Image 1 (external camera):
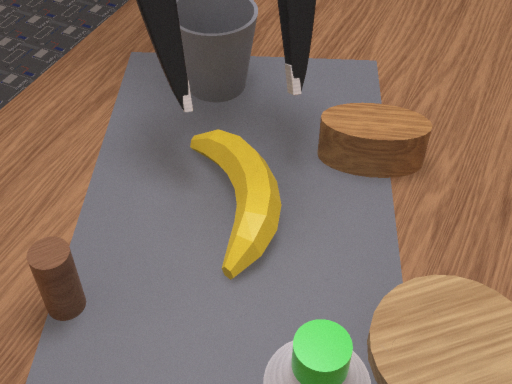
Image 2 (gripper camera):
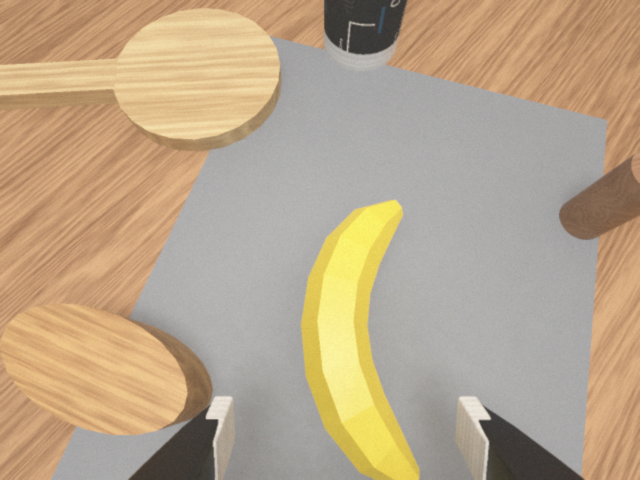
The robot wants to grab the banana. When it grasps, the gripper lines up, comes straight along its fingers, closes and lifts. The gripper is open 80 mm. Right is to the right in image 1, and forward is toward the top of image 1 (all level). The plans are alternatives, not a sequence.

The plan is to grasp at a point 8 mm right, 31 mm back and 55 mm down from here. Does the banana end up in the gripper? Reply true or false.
true

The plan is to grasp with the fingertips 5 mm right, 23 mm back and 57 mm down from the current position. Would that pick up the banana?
Yes

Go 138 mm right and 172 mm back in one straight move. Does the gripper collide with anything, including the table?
No
